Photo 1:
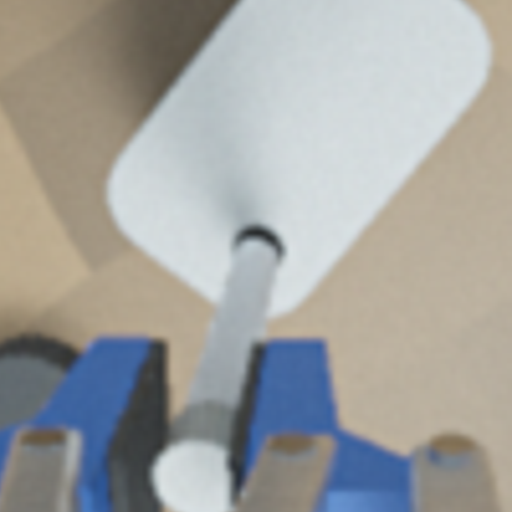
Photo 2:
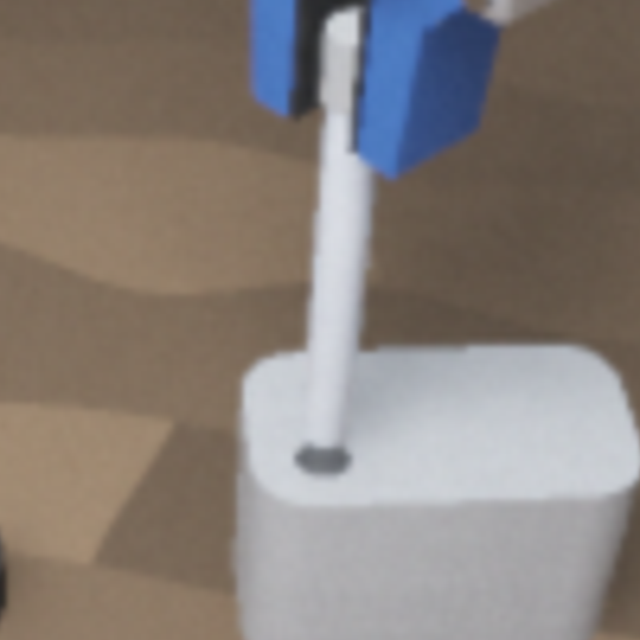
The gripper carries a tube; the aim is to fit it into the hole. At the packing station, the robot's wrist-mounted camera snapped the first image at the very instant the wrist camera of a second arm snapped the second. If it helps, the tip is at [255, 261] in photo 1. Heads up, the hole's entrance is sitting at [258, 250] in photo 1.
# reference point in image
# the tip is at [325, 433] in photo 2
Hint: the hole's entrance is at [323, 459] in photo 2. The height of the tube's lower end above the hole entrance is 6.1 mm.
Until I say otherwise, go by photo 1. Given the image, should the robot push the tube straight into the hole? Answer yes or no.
Yes. It's lined up and straight, so push it straight in.
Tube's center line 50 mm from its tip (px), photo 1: [224, 383]
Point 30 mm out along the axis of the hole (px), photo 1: [243, 311]
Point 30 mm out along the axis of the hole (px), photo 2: [336, 324]
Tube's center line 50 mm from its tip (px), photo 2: [347, 188]
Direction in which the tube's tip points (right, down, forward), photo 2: [0.02, 0.64, 0.77]
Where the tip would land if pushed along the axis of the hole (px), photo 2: [323, 459]
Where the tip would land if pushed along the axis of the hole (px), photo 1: [258, 250]
